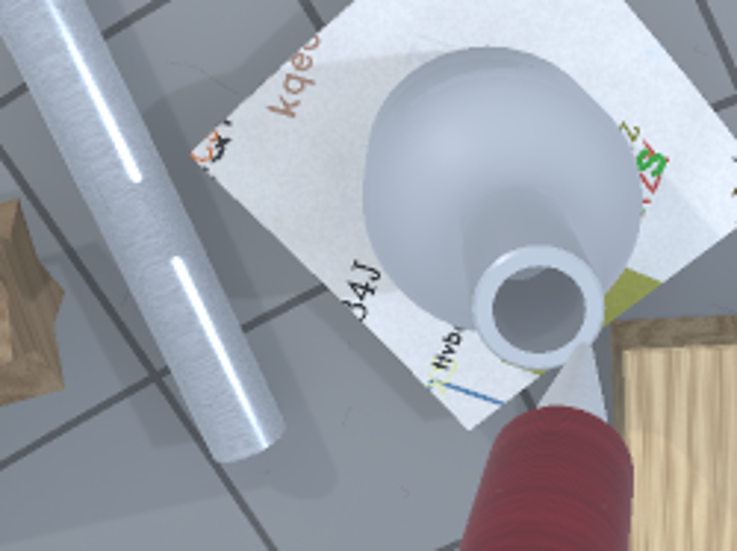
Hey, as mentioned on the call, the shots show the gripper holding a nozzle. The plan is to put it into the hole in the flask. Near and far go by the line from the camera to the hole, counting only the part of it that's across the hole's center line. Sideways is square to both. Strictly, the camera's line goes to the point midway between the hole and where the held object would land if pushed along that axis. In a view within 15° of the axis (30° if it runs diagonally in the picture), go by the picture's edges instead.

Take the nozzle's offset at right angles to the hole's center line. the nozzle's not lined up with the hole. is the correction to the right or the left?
to the left
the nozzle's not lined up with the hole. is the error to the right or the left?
to the right
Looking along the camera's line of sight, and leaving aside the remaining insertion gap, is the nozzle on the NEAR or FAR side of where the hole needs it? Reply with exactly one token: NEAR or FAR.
FAR
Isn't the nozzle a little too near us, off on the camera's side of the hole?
No
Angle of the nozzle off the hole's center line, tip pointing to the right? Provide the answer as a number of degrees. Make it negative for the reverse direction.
11
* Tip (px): (584, 350)
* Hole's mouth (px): (539, 310)
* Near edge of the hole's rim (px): (523, 268)
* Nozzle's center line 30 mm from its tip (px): (555, 499)
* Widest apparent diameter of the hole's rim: 93 px
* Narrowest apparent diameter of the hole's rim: 87 px
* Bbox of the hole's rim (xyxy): [492, 265, 585, 353]
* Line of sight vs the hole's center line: 20°
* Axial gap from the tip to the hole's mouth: 11 mm
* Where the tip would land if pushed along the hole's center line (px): (569, 312)
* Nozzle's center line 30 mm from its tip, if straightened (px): (640, 503)
